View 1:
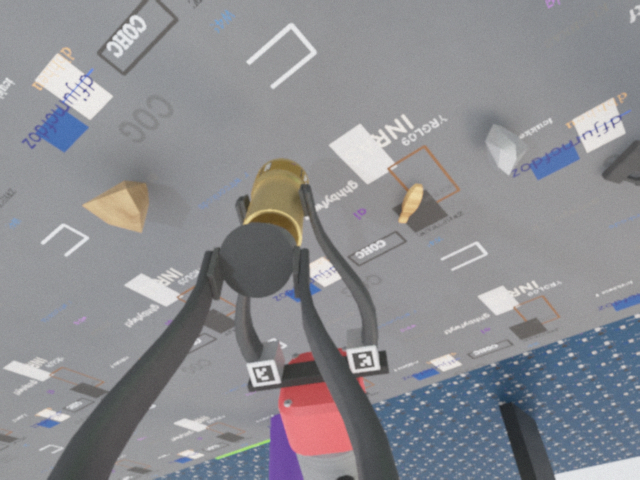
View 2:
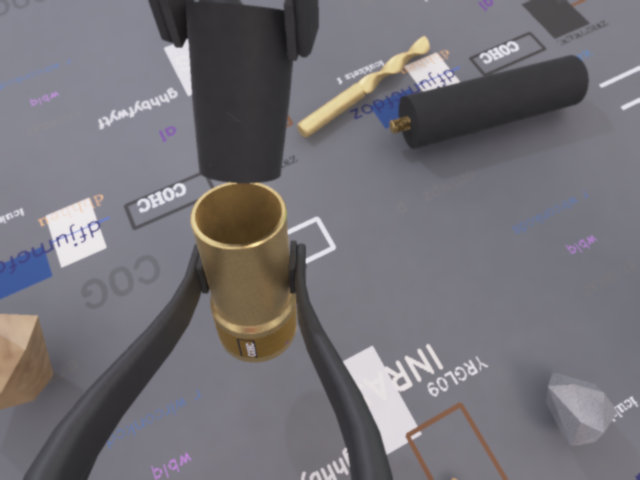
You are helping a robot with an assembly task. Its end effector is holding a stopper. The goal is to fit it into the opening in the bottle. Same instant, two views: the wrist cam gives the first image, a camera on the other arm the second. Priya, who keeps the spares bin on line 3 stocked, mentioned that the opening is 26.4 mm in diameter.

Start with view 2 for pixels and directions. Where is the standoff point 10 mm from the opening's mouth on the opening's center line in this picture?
[234, 187]

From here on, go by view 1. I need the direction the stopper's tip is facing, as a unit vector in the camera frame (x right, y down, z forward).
[0.03, -0.06, 1.00]

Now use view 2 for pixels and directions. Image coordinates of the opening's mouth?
[238, 211]

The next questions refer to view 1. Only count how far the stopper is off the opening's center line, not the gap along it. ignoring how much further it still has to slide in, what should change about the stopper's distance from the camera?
make it farther

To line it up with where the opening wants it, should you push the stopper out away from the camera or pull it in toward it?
Push out

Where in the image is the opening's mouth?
[271, 237]

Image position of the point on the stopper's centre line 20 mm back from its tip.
[265, 254]

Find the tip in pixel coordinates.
[272, 250]

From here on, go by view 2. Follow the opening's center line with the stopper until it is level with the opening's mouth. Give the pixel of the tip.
[246, 209]

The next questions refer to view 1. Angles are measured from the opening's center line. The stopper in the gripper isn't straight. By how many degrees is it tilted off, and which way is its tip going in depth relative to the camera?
25°, tip away from the camera

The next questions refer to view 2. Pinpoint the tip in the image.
[240, 172]

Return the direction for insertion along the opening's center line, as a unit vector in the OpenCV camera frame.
[-0.02, 0.66, 0.75]

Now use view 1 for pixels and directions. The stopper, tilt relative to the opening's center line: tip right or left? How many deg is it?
7 deg right

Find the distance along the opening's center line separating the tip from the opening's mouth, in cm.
1.48

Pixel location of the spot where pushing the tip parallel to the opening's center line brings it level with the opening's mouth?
[275, 234]

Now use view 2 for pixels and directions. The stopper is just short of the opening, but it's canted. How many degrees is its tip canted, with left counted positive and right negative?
+9°

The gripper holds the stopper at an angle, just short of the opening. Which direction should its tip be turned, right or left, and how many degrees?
Right, 9 degrees
